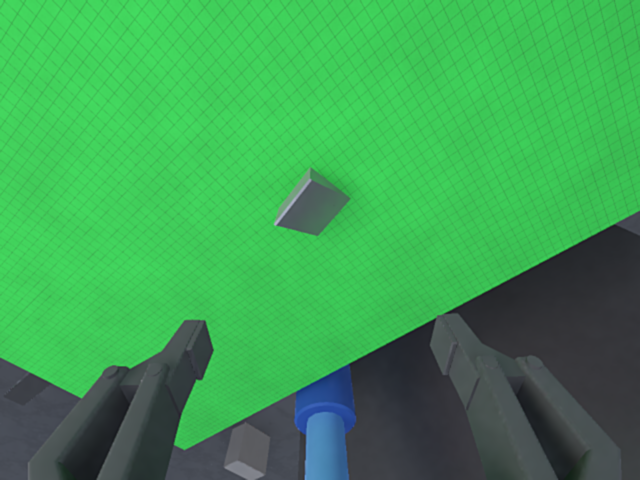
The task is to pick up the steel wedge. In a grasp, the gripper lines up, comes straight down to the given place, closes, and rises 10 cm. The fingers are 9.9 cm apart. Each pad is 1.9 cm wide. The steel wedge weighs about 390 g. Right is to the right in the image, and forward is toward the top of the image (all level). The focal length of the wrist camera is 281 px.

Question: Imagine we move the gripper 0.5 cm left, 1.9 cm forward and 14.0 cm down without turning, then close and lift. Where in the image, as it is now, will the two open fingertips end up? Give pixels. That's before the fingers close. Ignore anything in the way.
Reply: [254, 192] and [371, 189]

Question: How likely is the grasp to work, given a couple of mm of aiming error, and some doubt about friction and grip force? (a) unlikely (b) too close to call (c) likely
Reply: a

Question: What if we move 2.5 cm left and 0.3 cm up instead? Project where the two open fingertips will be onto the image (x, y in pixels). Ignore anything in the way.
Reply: [149, 341] and [377, 335]

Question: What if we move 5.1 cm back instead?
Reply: [228, 404] and [414, 399]

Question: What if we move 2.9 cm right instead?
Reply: [276, 334] and [498, 329]

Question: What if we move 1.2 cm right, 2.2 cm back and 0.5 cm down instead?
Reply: [246, 359] and [444, 354]

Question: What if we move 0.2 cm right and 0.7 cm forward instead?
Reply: [212, 323] and [441, 318]

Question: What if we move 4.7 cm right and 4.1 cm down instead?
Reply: [316, 279] and [488, 275]
